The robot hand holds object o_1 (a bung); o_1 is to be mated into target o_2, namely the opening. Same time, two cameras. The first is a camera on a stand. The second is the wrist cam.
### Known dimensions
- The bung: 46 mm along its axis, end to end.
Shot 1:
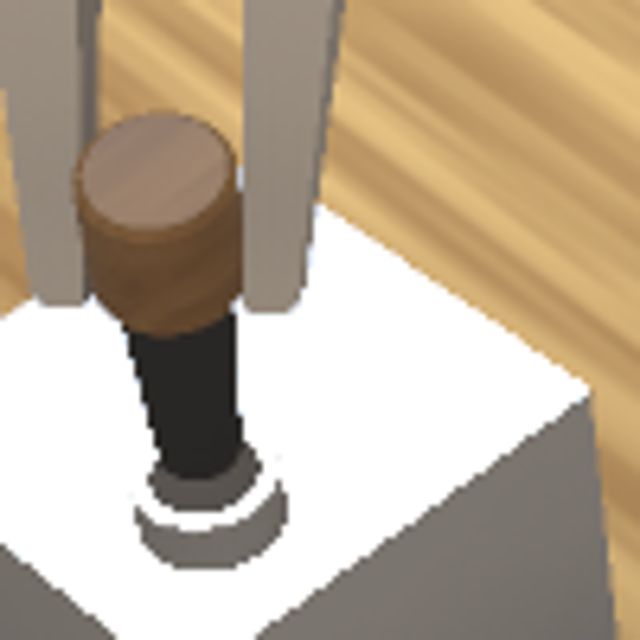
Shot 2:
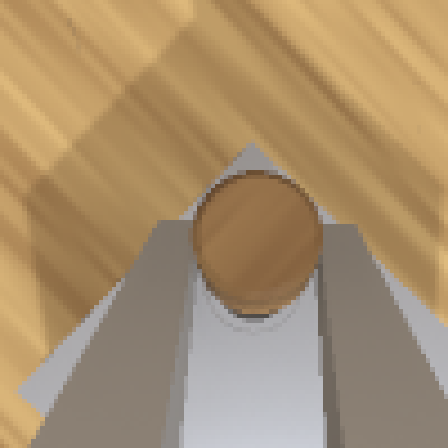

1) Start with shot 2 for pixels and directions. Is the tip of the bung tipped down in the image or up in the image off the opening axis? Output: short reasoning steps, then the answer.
Tip at (256, 284)
30 mm back along its center line: (256, 254)
If it were straight, that would be at (271, 297)
The difference has a component of 42.7 px up in the image
At about 7.61 px/mm, that's 42.7 / 7.61 = 5.6 mm
Its back end leans asin(5.6 / 30) = 11° that way, so its tip points down in the image
So: down
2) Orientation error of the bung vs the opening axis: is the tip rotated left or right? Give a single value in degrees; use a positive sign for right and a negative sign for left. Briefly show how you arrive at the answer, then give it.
Tip at (256, 284)
30 mm back along its center line: (256, 254)
If it were straight, that would be at (271, 297)
The difference has a component of 14.9 px left
At about 7.58 px/mm, that's 14.9 / 7.58 = 2.0 mm
Its back end leans asin(2.0 / 30) = 4° that way, so its tip points right
So: 4
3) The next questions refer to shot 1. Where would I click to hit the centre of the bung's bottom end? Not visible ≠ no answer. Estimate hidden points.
(199, 444)
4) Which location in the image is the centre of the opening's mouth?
(205, 474)
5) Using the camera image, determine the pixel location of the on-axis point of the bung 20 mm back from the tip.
(180, 331)
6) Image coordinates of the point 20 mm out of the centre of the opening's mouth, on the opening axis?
(178, 334)
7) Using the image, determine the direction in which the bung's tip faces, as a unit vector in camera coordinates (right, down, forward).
[-0.03, 0.65, 0.76]
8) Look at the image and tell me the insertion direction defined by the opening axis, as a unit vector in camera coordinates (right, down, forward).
[0.03, 0.78, 0.62]
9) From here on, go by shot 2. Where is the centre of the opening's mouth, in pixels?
(254, 283)
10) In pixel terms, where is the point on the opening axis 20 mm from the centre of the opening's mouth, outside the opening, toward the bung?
(263, 291)
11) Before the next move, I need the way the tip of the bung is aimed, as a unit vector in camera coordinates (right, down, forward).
[-0.01, 0.21, 0.98]
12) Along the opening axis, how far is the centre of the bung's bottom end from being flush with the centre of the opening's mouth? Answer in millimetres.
4.3 mm
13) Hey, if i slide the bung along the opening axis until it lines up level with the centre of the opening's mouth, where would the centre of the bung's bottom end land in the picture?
(254, 283)
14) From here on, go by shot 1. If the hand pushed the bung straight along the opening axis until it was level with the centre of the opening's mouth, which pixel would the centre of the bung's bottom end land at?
(204, 474)
